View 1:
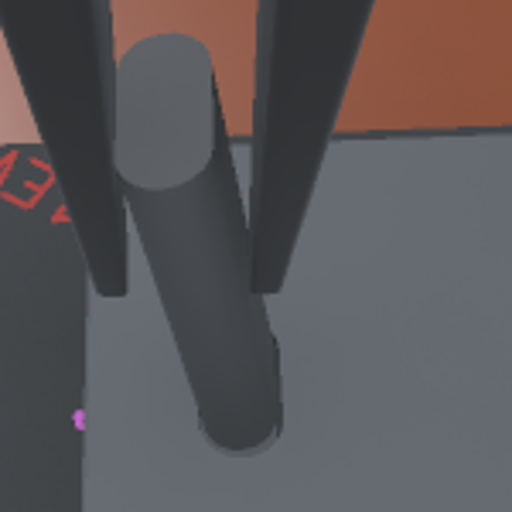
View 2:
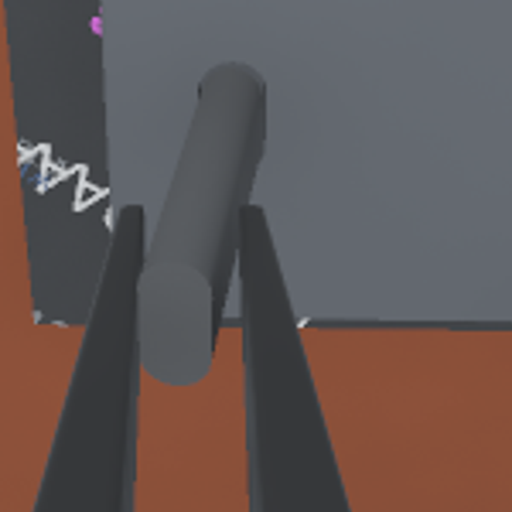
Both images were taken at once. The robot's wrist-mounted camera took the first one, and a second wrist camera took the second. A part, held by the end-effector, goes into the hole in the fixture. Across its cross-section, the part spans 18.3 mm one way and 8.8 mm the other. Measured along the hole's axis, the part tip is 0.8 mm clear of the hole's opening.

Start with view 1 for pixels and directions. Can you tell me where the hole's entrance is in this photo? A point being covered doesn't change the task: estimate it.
(239, 385)
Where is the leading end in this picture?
(239, 382)
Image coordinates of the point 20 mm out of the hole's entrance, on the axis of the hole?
(239, 294)
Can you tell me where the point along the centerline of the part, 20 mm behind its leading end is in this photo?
(213, 289)
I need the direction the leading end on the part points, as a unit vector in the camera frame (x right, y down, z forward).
[0.17, 0.51, 0.84]
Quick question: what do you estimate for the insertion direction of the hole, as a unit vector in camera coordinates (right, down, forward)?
[0.03, 0.50, 0.87]
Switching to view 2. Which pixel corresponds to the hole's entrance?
(232, 120)
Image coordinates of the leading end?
(231, 123)
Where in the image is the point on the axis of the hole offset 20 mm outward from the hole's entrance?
(231, 195)
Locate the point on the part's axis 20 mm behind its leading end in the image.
(211, 195)
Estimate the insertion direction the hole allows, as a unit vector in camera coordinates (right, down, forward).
[0.03, -0.56, 0.83]
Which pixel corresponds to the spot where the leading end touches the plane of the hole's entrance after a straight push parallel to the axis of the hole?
(231, 121)
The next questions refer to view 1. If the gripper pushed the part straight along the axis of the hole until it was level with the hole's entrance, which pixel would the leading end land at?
(239, 386)
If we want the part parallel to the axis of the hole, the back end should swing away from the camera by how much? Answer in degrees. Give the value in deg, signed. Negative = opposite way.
-1
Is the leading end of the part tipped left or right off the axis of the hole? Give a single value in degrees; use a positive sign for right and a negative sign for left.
+8
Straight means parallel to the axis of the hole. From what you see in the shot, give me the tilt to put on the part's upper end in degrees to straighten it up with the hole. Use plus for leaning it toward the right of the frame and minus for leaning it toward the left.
8°
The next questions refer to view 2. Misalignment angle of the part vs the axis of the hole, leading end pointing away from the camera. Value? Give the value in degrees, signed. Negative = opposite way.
+1
